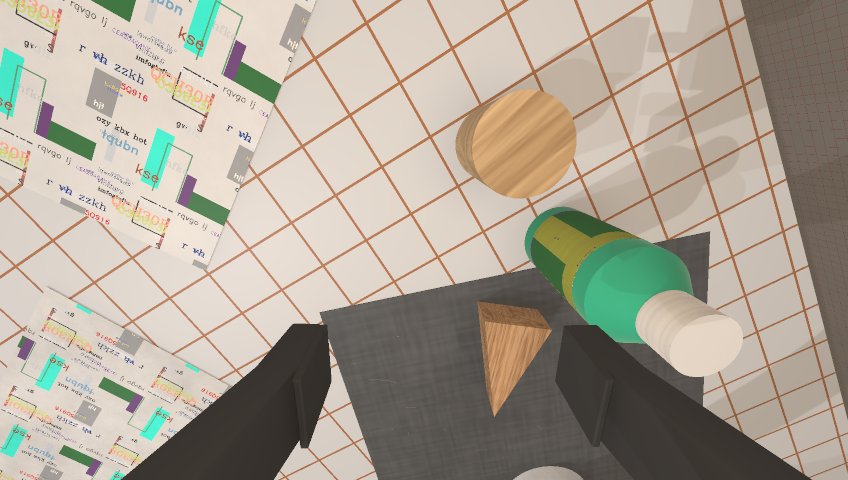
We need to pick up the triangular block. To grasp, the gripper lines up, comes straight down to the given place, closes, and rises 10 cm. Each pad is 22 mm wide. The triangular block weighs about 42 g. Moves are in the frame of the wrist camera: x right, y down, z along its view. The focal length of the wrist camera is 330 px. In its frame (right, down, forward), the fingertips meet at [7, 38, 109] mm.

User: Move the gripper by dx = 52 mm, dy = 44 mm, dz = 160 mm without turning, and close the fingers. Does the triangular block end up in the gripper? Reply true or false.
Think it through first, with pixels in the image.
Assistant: Open fingertips: [450, 339] and [542, 339]
Their height above the table: 14 mm
Way in: clear.
The fingers overlap it by 18 mm from their tips.
Width at the pads: 42 mm
Once gripped, the pads press on it about 15° from head-on.
Weight: about 42 g
Center of mass: [504, 345], 5 mm horizontally from the middle of where it's gripped
The pads can hold that.
Answer: true
